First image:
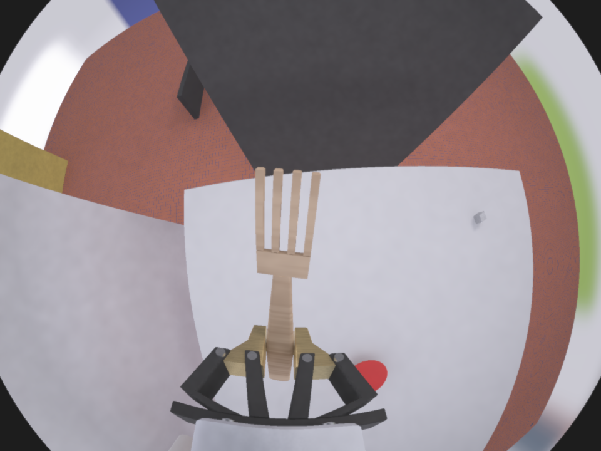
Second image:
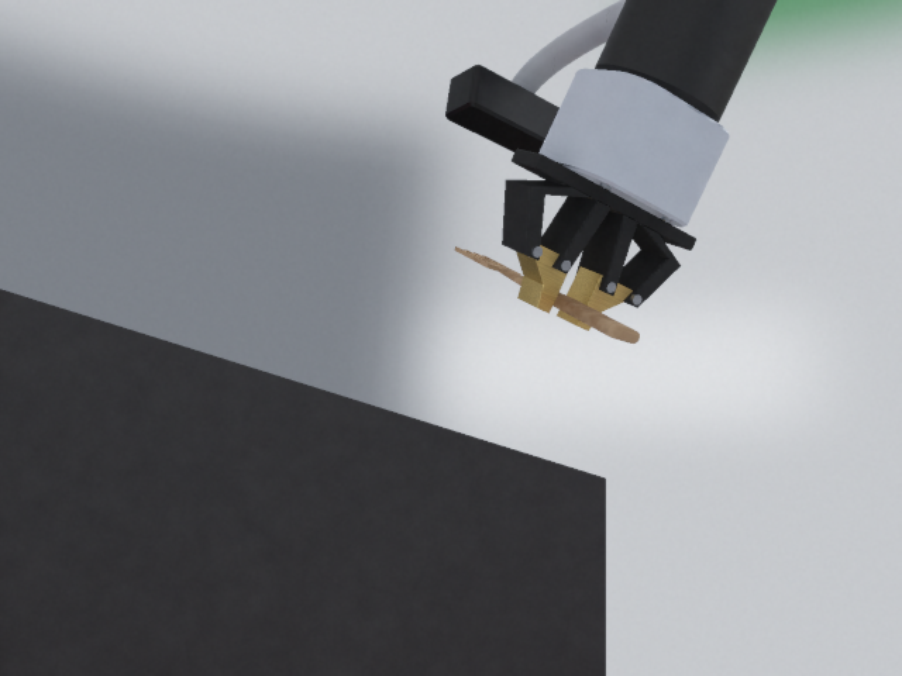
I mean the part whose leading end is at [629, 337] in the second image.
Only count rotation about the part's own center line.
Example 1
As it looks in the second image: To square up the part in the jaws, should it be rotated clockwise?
Yes
